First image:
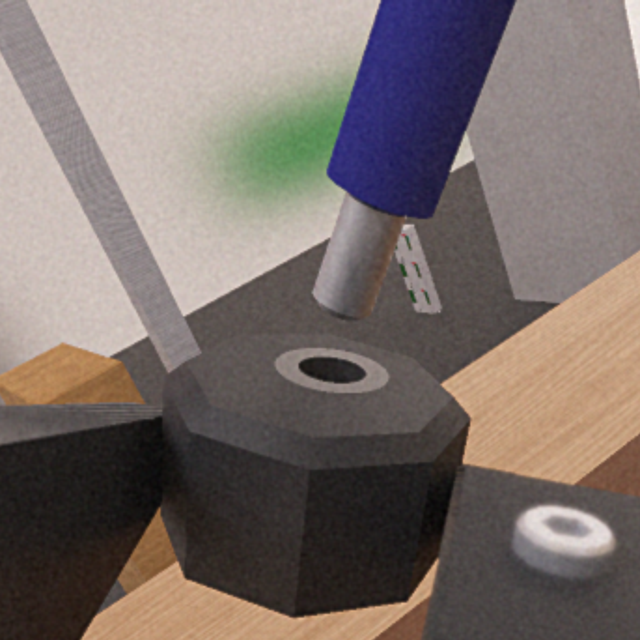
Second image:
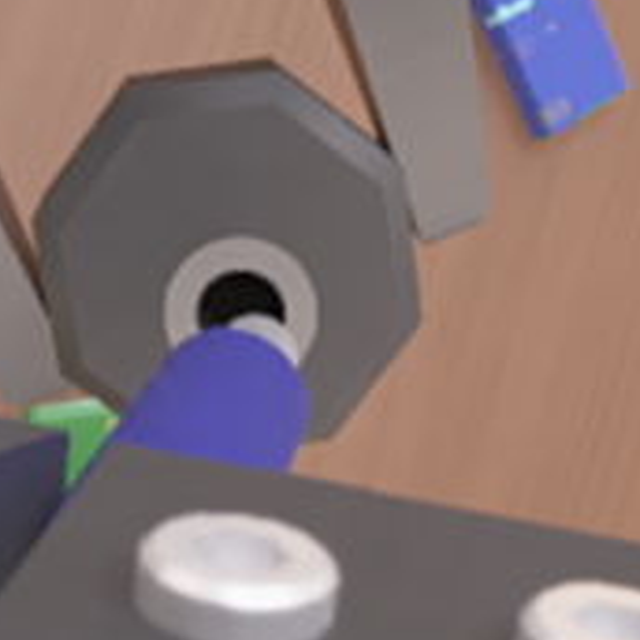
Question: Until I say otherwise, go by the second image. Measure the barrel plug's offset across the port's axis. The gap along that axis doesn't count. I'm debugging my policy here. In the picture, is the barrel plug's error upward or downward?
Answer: Downward
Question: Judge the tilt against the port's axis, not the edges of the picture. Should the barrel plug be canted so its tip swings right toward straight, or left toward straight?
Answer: Left
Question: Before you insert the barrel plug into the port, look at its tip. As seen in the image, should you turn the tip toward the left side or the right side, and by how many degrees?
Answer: The left side, 11.9 degrees
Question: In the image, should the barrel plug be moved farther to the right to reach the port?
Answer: No
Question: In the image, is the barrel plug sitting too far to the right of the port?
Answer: Yes
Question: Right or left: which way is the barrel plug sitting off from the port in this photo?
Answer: right
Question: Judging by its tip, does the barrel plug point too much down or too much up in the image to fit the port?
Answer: up
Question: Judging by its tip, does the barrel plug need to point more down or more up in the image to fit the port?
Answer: down
